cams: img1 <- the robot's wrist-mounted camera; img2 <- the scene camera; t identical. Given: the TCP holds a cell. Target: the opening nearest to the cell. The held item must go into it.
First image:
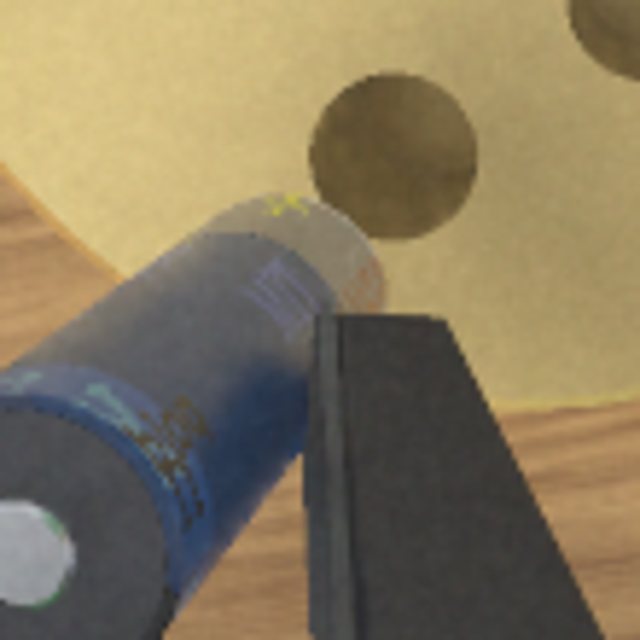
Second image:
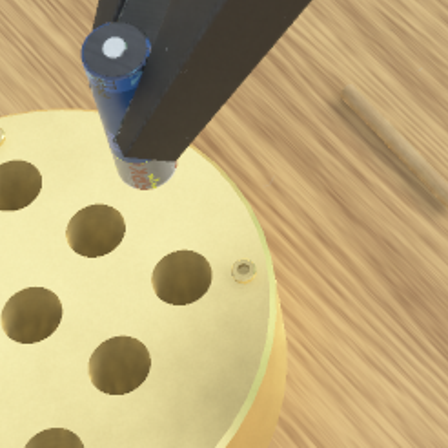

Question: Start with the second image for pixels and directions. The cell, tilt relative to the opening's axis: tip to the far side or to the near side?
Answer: far side

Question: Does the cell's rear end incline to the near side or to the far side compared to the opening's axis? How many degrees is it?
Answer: 2.8° to the near side

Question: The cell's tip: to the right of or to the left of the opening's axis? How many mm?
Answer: 0 mm

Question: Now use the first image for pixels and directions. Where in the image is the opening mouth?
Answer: (392, 158)

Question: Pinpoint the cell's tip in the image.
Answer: (284, 297)

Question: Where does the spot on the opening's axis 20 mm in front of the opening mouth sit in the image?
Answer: (362, 196)

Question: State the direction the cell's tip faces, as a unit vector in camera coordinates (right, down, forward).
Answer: [0.29, -0.29, 0.91]

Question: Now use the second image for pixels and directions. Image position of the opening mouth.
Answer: (181, 277)

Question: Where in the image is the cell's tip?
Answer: (147, 163)

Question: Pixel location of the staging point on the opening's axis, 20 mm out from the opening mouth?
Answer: (171, 241)

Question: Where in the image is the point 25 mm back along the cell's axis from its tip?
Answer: (132, 109)

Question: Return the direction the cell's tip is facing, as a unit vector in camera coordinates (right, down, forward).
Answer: [0.00, 0.54, 0.84]

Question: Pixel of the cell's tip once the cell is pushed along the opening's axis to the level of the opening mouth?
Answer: (181, 276)

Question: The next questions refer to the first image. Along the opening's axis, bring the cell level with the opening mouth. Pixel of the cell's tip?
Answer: (395, 156)

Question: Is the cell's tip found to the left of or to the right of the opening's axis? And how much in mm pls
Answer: 0 mm

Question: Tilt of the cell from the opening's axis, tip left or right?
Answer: right
